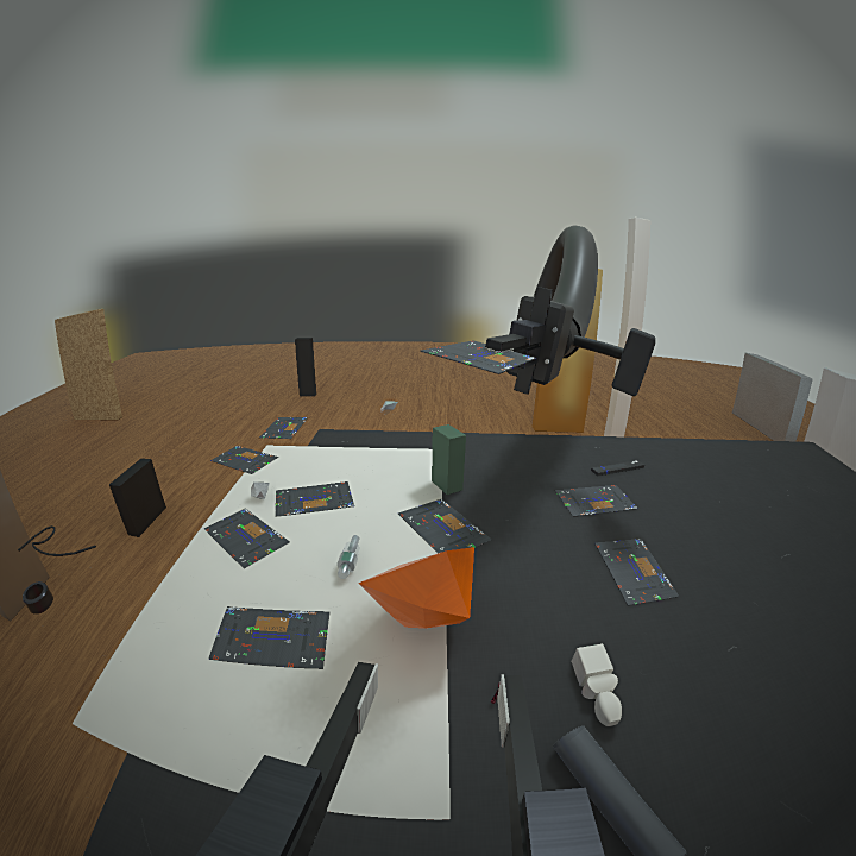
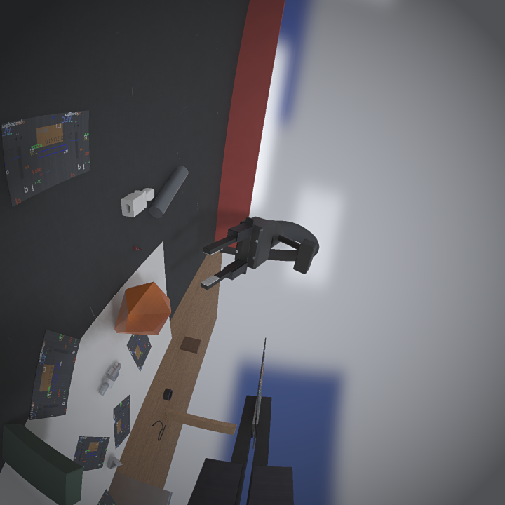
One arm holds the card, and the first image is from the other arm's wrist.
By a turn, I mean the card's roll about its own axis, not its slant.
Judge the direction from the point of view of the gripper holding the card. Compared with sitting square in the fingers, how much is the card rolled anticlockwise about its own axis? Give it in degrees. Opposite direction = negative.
0
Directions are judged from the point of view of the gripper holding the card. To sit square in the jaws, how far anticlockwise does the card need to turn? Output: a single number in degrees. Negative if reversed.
0
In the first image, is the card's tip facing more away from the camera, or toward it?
toward
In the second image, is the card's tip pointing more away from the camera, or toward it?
away
